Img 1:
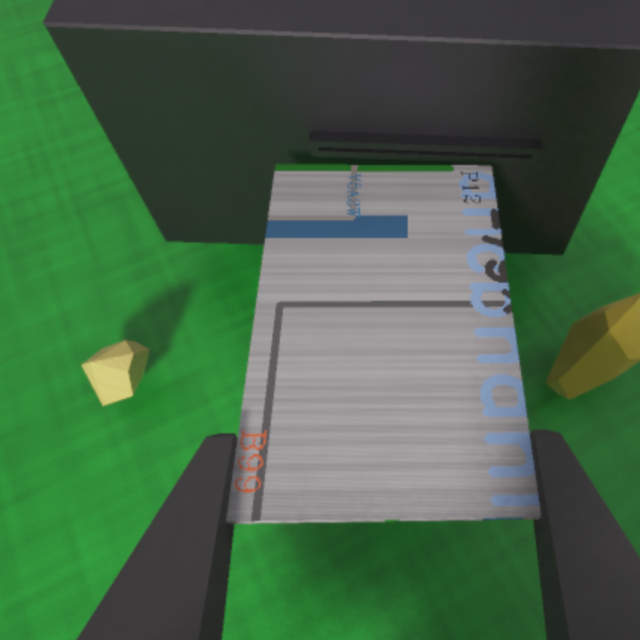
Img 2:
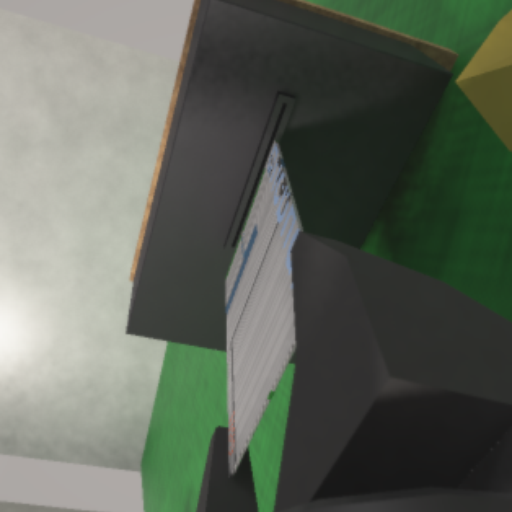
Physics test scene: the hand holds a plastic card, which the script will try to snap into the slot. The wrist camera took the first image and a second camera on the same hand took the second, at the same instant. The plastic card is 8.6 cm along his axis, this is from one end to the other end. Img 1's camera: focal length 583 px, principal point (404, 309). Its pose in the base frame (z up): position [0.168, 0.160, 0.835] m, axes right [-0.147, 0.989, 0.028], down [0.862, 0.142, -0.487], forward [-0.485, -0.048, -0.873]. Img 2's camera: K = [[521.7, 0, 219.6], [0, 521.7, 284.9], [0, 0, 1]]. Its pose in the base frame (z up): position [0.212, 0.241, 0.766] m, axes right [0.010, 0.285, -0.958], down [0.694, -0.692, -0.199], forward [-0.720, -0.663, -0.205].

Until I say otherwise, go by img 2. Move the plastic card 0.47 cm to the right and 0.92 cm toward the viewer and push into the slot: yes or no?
No. Swing the plastic card's tail end 4° away from the viewer, pivoting on its tip. Then make that move, and guide it straight in.
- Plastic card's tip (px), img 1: (384, 165)
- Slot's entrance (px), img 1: (425, 152)
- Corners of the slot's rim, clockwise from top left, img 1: (322, 147), (527, 154), (526, 158), (322, 150)
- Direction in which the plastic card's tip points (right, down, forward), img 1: [-0.02, -0.84, 0.54]
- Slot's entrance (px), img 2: (256, 181)
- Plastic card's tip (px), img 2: (249, 214)
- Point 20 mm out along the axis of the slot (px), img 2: (263, 210)
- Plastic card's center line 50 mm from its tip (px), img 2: (258, 298)
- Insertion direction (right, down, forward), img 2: [-0.05, -0.60, 0.80]
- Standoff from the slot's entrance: 0.45 cm
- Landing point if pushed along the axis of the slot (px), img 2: (248, 207)
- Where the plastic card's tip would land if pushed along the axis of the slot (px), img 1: (384, 152)
